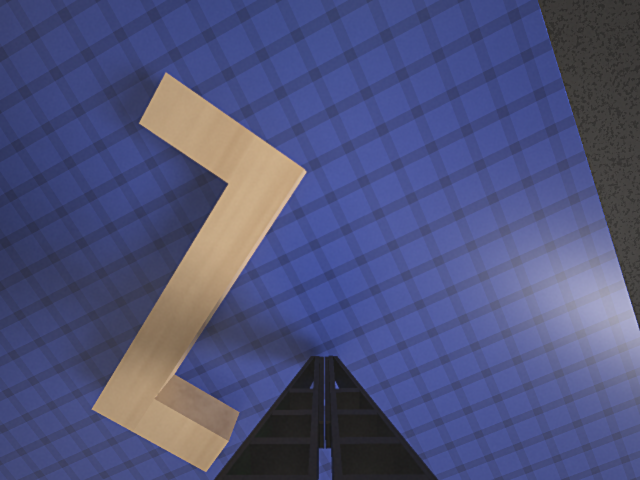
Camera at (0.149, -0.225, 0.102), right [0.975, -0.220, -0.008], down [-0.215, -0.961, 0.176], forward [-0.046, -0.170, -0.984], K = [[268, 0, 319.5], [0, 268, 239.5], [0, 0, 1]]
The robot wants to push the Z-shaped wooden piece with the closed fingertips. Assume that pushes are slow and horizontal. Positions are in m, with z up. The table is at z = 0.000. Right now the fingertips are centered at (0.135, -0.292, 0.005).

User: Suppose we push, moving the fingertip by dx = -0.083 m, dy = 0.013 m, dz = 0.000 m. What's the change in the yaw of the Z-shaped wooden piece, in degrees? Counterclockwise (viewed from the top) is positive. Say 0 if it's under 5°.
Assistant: -20

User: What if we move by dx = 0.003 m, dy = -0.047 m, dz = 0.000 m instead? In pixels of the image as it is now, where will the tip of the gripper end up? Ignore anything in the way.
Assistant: (355, 461)
